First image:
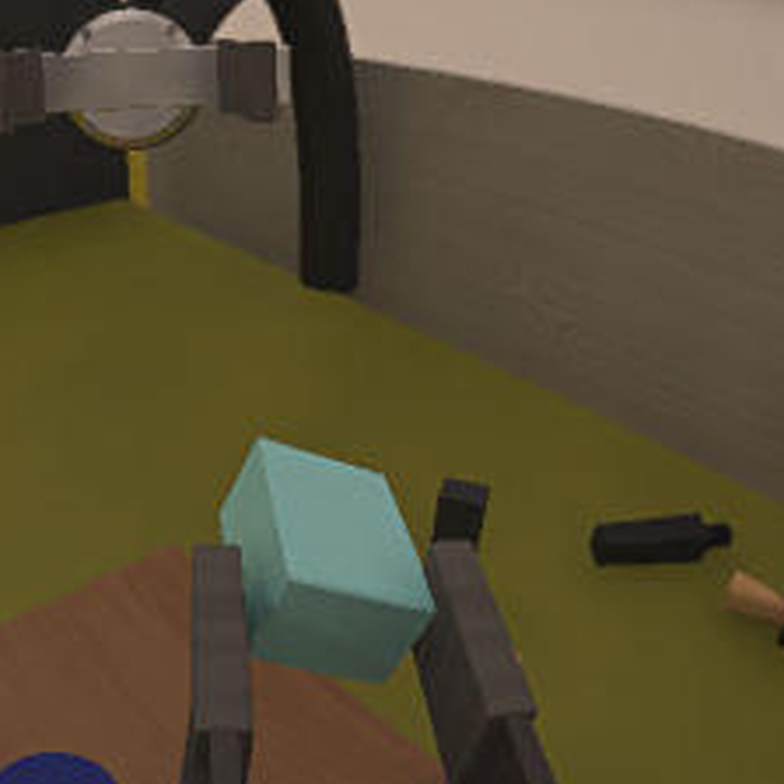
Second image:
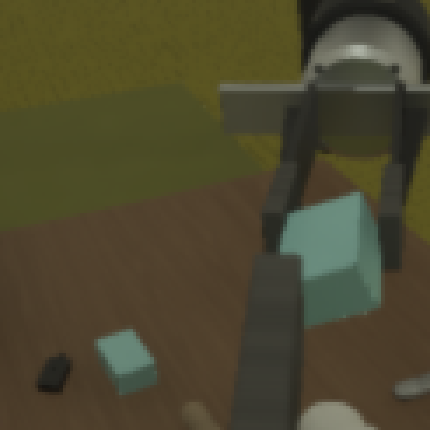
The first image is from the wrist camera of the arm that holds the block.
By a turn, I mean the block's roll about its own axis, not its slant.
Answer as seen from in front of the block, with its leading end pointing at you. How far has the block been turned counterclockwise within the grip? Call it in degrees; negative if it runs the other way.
20
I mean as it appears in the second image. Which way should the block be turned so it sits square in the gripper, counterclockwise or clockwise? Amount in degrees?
20° clockwise
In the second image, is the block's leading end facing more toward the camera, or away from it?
toward
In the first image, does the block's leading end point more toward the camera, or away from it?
away
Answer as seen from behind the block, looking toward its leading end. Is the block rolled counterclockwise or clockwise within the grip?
clockwise
